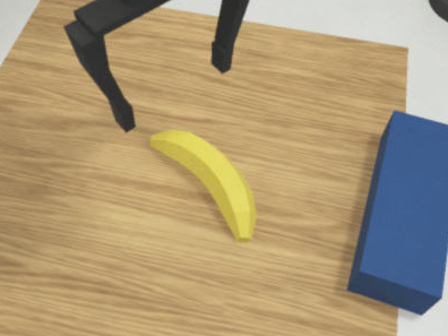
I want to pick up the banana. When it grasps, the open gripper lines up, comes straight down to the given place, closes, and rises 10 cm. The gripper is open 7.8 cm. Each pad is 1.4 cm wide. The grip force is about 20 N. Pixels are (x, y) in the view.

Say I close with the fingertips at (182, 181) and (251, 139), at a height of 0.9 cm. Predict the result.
It's held firmly, and lifts cleanly.
